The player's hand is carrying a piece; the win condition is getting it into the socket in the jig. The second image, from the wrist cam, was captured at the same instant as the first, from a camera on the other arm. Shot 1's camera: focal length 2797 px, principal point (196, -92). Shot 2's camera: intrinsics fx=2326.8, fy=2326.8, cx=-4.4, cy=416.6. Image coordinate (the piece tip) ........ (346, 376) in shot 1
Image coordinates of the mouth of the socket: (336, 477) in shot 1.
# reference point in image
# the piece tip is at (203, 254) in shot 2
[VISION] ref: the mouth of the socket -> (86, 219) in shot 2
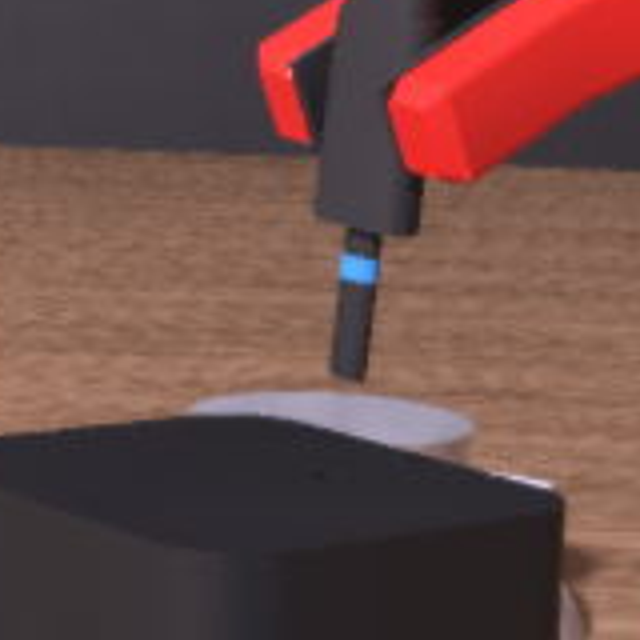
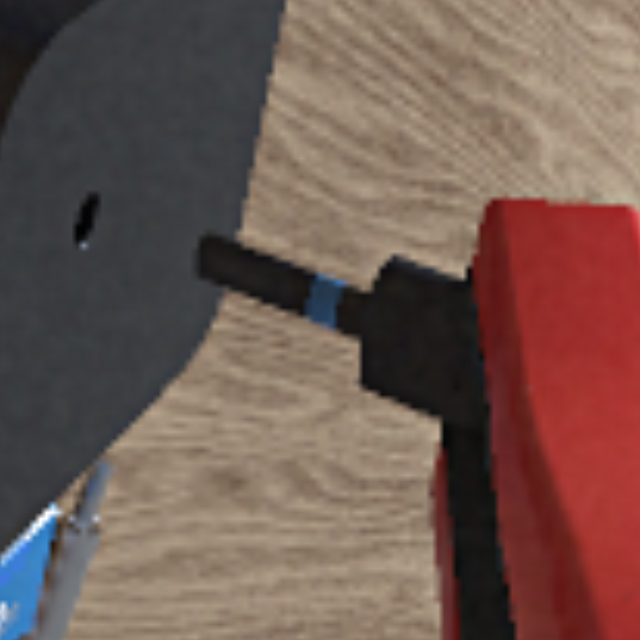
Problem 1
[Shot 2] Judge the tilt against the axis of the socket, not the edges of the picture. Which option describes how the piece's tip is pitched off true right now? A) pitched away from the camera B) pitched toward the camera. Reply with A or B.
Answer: A

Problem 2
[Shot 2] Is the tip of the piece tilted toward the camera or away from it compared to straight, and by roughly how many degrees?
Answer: Away from the camera, 4°

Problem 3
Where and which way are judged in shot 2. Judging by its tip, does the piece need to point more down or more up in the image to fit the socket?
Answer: up

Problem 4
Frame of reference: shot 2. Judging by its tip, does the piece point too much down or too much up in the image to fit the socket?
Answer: down

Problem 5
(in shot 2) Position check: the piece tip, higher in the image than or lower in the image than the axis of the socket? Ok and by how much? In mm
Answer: 1.2 mm higher

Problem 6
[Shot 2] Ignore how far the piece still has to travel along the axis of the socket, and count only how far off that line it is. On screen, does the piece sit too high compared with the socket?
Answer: Yes

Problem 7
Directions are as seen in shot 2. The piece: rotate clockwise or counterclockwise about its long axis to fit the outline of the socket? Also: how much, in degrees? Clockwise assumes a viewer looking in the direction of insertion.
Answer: 7 deg clockwise

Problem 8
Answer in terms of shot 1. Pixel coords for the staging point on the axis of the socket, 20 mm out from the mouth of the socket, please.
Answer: (345, 276)

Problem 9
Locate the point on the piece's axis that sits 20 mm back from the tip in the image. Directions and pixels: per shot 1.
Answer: (370, 177)

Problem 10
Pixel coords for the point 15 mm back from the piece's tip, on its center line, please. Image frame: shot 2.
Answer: (377, 322)

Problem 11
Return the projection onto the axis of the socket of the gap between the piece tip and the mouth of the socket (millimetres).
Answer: 10.3

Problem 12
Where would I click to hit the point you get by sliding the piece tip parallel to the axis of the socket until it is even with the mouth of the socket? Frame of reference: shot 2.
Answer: (90, 203)

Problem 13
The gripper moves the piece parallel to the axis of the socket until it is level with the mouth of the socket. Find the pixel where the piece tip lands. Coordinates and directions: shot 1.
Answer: (342, 480)
